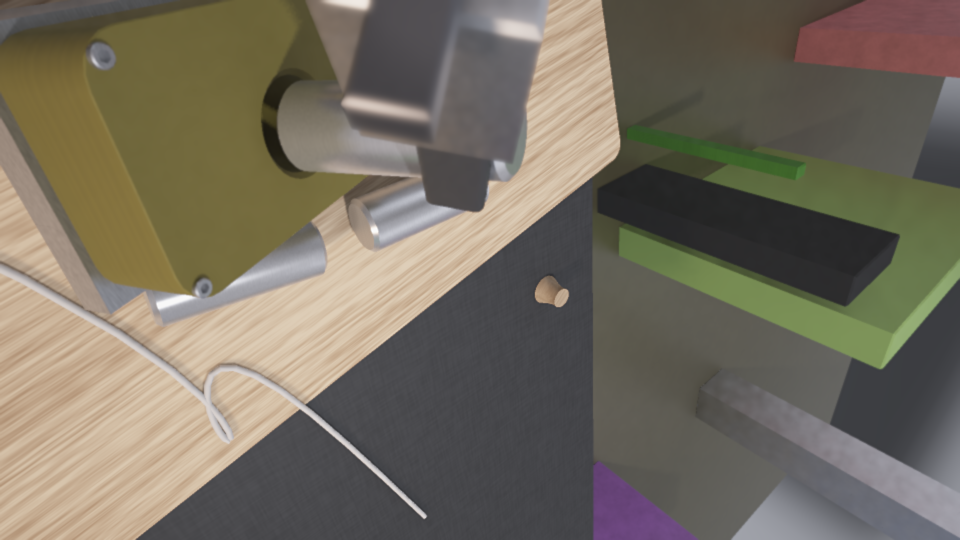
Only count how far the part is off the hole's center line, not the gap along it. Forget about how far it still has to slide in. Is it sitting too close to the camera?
Yes
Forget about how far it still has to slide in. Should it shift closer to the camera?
No
